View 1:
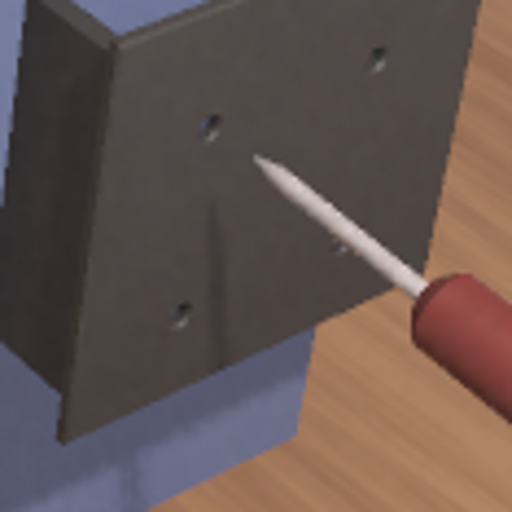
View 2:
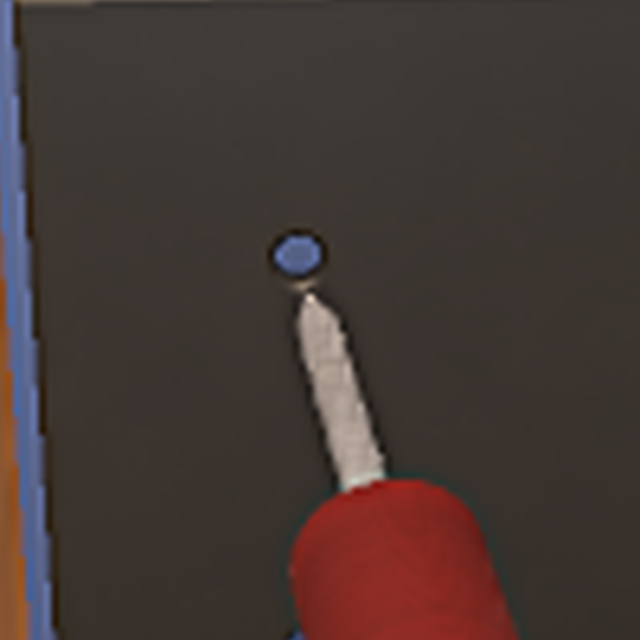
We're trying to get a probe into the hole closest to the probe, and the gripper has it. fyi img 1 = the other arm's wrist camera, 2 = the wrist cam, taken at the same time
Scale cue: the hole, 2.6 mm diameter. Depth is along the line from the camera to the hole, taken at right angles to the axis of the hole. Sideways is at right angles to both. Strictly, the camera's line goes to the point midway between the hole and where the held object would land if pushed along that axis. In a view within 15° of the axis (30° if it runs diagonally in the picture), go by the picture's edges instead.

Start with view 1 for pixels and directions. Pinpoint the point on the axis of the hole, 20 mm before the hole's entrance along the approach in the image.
(347, 233)
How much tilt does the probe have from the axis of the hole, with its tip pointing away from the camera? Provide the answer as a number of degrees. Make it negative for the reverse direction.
-8
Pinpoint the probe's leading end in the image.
(253, 157)
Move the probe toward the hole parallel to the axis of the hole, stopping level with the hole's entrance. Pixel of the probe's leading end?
(211, 125)
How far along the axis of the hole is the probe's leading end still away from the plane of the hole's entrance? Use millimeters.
6.3 mm
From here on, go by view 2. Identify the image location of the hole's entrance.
(299, 261)
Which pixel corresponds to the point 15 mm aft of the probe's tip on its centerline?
(352, 443)
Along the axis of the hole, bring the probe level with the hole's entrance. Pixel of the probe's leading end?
(302, 254)
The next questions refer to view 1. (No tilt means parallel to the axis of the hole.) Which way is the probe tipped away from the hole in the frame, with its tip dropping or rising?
rising
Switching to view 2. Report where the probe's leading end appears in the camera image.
(308, 296)
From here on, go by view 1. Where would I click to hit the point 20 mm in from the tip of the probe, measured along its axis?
(401, 276)
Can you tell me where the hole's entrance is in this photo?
(210, 129)
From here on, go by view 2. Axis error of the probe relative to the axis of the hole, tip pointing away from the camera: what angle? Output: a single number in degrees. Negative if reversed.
-7
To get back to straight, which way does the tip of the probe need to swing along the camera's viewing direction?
Away from the camera
